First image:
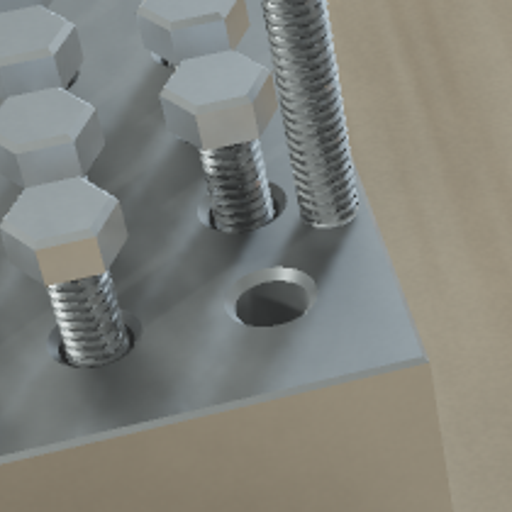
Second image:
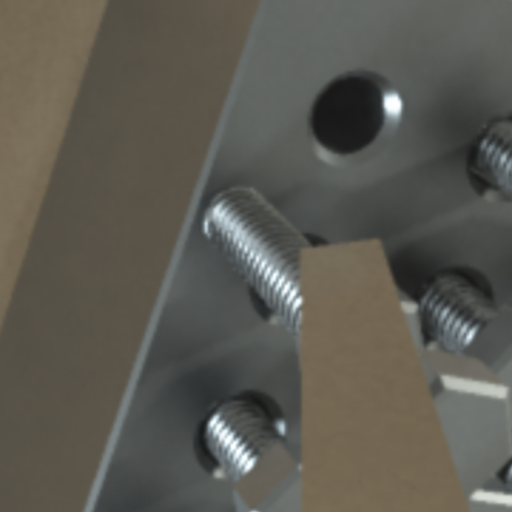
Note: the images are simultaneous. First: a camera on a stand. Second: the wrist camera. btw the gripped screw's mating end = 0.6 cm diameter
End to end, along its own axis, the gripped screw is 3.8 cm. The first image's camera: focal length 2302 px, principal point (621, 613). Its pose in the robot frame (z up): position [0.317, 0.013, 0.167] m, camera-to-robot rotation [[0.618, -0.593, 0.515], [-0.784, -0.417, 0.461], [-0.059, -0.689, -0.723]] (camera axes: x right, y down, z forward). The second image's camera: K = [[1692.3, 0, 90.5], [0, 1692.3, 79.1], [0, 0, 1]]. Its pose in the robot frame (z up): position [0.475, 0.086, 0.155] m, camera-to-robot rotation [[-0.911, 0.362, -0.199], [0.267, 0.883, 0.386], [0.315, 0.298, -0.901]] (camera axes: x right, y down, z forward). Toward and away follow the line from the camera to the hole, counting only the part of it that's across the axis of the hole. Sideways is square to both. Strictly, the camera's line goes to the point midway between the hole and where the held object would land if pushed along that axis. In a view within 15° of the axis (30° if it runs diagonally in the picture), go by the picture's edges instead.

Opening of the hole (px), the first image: (270, 296)
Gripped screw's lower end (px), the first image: (329, 212)
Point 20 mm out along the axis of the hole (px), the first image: (232, 118)
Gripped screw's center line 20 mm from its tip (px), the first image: (299, 31)
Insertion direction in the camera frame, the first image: [0.06, 0.69, 0.72]
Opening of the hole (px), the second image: (353, 119)
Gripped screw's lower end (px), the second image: (235, 216)
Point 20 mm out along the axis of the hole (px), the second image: (473, 203)
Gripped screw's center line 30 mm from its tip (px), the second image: (393, 385)
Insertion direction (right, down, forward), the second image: [-0.32, -0.30, 0.90]
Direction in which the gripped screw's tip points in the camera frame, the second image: [-0.29, -0.32, 0.90]
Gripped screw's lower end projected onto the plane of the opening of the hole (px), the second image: (234, 215)
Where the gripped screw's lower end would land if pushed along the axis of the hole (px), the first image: (330, 214)
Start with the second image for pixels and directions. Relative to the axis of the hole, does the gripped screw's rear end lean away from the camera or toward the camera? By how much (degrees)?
Toward, 0.2 degrees
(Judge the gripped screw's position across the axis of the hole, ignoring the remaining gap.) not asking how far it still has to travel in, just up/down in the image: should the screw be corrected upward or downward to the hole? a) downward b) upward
b
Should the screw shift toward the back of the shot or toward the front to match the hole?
Toward the back
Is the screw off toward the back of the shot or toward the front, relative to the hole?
Toward the front
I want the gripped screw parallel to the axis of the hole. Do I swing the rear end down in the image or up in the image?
Up
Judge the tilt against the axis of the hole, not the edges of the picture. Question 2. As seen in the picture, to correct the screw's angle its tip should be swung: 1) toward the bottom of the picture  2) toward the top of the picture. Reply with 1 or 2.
1
